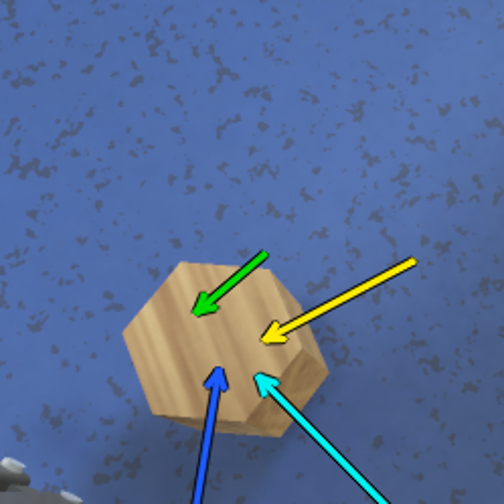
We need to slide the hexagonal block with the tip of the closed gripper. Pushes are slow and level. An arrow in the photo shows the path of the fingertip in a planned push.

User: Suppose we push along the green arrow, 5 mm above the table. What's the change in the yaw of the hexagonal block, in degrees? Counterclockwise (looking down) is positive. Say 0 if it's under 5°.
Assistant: 31
